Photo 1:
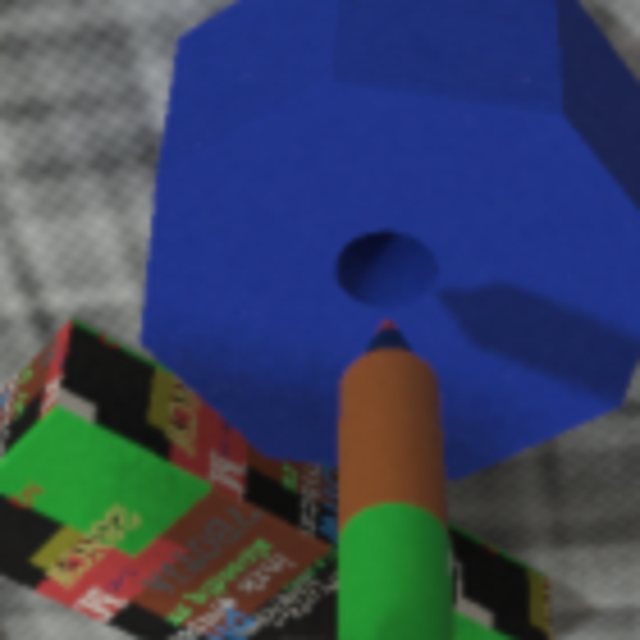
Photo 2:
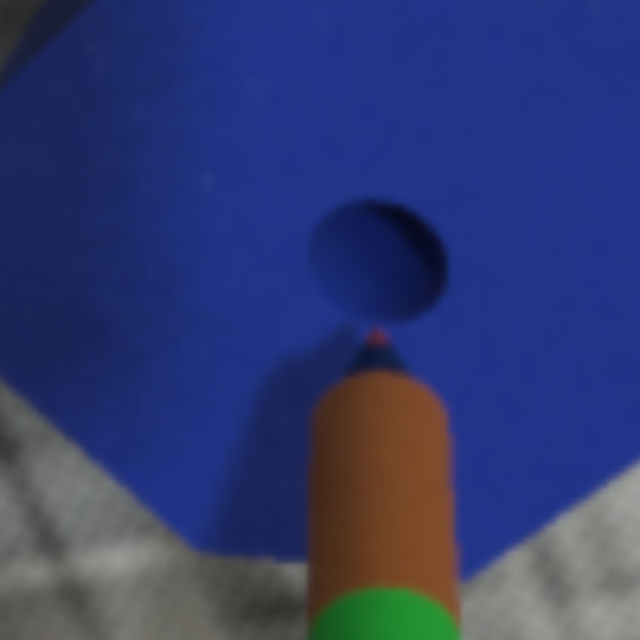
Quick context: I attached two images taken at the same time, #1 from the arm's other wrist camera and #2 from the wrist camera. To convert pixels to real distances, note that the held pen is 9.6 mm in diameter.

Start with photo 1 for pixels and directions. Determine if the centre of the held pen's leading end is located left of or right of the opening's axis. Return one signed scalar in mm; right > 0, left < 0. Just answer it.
0.3
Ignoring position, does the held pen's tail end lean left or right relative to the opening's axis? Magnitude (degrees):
right, 1.7°
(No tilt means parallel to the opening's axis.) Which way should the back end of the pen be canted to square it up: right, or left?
It should be canted left.
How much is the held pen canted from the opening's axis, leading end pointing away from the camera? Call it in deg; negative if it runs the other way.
11.3
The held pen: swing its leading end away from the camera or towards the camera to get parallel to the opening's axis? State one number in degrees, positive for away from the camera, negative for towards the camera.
-11.3
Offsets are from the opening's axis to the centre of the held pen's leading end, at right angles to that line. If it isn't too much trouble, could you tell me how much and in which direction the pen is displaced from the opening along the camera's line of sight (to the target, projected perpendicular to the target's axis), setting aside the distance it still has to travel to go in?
1.7 mm toward the camera
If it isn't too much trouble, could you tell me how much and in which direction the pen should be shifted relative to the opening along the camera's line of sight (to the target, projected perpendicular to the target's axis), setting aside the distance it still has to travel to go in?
1.7 mm away from the camera
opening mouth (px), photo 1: [386, 270]
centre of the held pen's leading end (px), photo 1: [387, 322]
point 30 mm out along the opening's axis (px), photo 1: [380, 486]
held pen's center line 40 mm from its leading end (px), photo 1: [394, 580]
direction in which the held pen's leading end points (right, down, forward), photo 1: [0.00, -0.61, 0.79]
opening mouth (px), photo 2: [377, 263]
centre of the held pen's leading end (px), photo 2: [376, 334]
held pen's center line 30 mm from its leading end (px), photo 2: [382, 593]
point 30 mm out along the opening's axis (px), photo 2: [294, 496]
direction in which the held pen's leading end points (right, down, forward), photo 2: [0.00, -0.61, 0.79]
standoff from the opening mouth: 9.6 mm
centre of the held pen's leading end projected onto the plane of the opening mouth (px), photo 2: [400, 265]
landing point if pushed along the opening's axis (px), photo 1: [389, 258]
